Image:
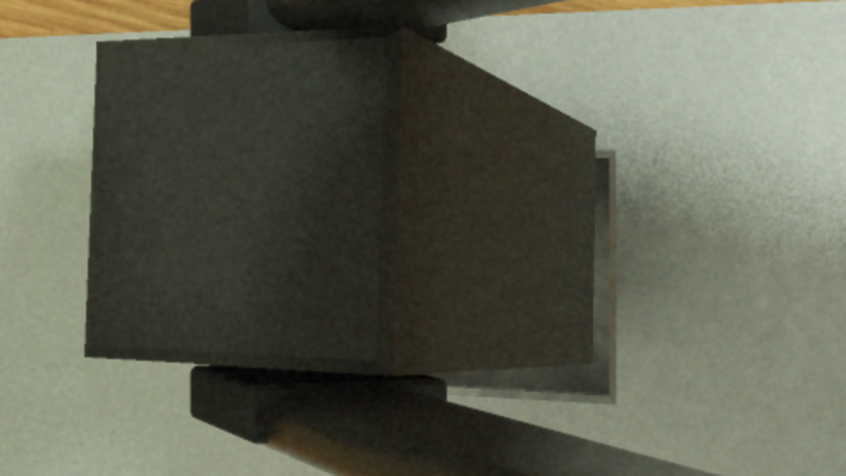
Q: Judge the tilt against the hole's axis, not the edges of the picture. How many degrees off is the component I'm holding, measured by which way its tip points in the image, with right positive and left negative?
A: 3°

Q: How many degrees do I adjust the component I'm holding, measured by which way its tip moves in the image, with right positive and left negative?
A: -3°

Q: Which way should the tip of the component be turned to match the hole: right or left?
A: Left

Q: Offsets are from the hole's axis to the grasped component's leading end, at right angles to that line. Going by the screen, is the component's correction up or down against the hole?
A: The correction is down on the screen.

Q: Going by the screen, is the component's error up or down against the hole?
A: The error is up on the screen.

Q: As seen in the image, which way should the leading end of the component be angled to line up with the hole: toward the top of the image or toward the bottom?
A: top

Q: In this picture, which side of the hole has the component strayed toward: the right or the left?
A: It has strayed toward the right.

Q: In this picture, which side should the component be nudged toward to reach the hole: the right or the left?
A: It should be nudged toward the left.
